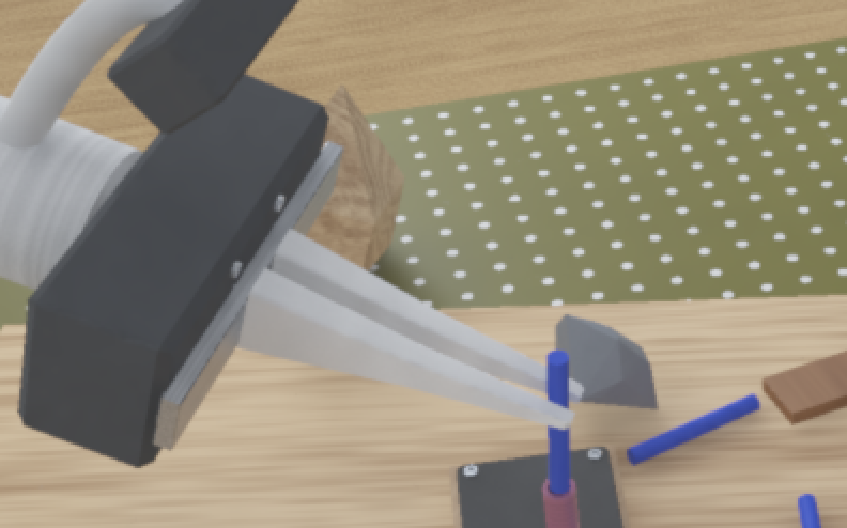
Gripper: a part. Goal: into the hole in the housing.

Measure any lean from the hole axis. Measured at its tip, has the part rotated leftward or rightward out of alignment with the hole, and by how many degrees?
Leftward, 3°

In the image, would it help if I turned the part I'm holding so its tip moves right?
Yes

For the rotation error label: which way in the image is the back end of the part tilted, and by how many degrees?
Right, 3°
